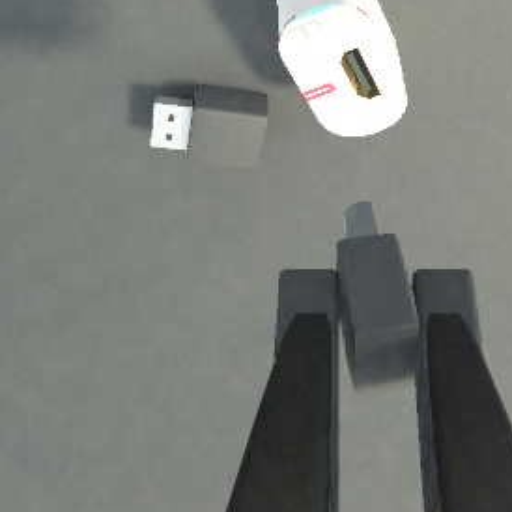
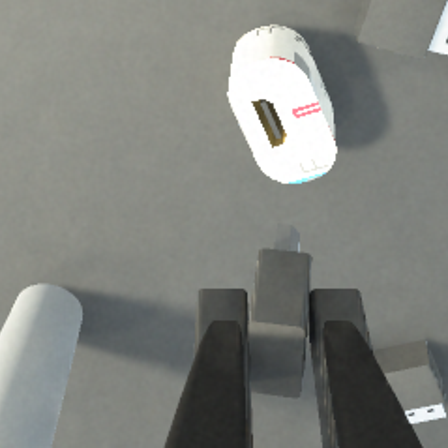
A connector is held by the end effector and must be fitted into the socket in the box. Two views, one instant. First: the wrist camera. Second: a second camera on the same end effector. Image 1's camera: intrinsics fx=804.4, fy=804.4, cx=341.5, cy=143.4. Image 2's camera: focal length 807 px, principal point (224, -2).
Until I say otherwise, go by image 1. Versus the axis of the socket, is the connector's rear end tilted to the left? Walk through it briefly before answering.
Tip at (356, 229)
20 mm back along its center line: (378, 325)
If it were straight, that would be at (367, 329)
The difference has a component of 10.5 px to the right
At about 6.49 px/mm, that's 10.5 / 6.49 = 1.6 mm
Its rear end leans asin(1.6 / 20) = 5° that way, so its tip points to the left
=> no

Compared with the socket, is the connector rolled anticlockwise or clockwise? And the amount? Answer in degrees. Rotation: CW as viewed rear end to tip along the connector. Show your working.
Across its tip, its midline runs from (343, 230) to (369, 227)
Matched to the socket, that would run from (344, 233) to (368, 224)
So it's rolled about 22° clockwise
=> 22° clockwise

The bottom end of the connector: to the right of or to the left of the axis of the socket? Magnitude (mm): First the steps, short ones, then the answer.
Tip at (356, 229), socket at (359, 75)
Gap along the axis ≈ 43.4 mm
Pushed straight in, it lands at (337, 70)
Its miss has a component of 20.6 px to the left
Scale that way ≈ 4.73 px/mm
Offset = 20.6 / 4.73 = 4.4 mm
=> 4.4 mm left

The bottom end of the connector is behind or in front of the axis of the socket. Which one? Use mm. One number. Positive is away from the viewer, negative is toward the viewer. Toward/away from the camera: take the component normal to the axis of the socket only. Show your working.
Image 1: tip at (356, 229), socket at (359, 75)
Image 2: tip at (288, 250), socket at (271, 122)
Let g be the gap along the axis, d the offset away from image 1's camera, and s the offset to the right in image 1
s ≈ -4.4 mm
In image 1 it looks 26.0 mm out along the axis: 0.64 g + 0.77 d + 0.02 s = 26.0
In image 2 it looks 25.1 mm out along the axis: 0.55 g - 0.83 d + 0.1 s = 25.1
Solving: g = 43.3 mm, d = -2.1 mm
=> -2.1

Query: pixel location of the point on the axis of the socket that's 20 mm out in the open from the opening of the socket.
(368, 140)

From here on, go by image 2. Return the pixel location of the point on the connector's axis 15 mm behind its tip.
(281, 309)

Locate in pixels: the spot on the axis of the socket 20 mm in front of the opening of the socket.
(268, 171)

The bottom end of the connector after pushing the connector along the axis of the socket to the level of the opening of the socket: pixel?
(289, 128)
